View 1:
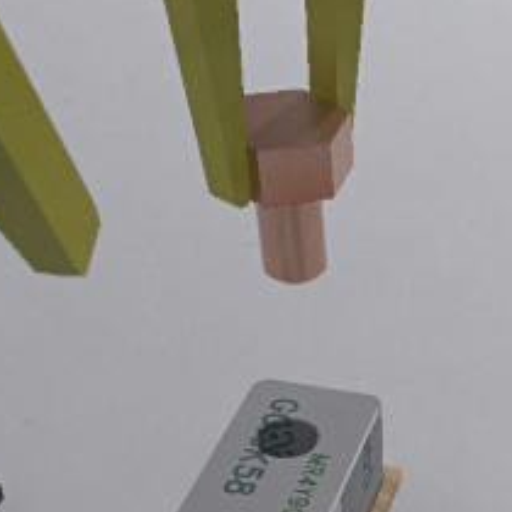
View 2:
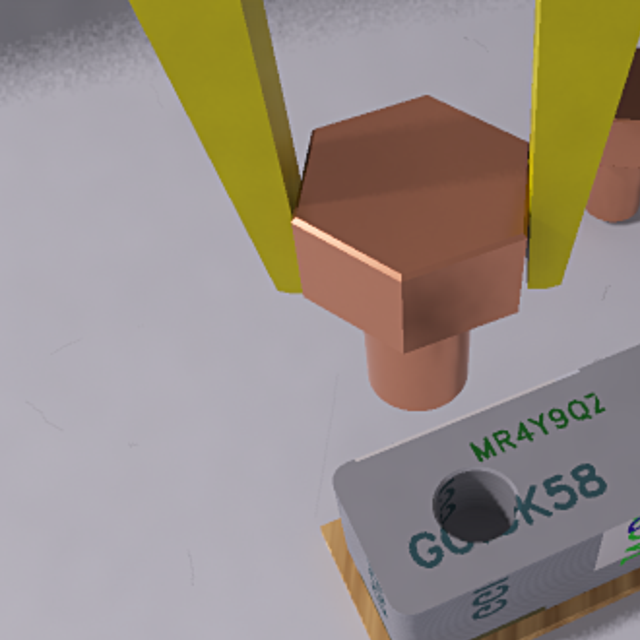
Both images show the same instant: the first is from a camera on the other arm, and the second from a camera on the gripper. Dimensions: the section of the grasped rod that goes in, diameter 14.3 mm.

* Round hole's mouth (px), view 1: (286, 437)
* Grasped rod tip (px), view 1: (295, 272)
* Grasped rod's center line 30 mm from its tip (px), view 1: (283, 150)
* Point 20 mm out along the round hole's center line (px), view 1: (281, 368)
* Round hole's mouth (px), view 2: (476, 504)
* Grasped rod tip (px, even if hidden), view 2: (417, 378)
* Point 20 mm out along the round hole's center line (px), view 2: (477, 444)
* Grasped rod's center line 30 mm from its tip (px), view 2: (416, 227)
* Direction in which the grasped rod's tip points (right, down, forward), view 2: [0.00, 0.52, 0.86]
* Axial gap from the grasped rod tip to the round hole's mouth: 40.9 mm
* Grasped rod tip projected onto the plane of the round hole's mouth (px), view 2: (427, 514)
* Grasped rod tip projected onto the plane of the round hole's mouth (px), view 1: (305, 417)

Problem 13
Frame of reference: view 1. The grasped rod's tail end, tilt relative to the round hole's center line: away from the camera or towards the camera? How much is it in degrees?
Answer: Towards, 1°

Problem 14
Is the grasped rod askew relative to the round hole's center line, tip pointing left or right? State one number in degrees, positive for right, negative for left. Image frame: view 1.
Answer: 1

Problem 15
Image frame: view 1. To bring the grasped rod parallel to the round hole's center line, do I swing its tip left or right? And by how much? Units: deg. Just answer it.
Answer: Left, 1°

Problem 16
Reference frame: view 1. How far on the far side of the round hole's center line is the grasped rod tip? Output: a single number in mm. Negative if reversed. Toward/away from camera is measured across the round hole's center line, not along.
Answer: 7.5

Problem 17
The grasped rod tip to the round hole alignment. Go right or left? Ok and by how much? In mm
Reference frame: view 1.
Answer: Left, 4.9 mm

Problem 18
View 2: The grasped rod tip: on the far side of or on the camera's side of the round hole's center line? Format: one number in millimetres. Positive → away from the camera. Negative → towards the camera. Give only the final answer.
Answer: -1.7
